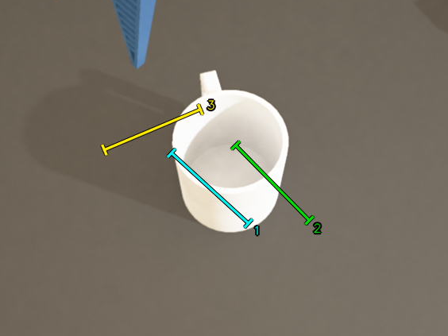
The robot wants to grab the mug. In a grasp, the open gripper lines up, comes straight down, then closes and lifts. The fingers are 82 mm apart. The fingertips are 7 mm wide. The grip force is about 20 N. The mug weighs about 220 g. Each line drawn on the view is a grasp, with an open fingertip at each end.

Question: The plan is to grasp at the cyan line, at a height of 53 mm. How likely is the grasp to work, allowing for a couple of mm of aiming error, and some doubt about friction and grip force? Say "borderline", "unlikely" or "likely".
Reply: unlikely
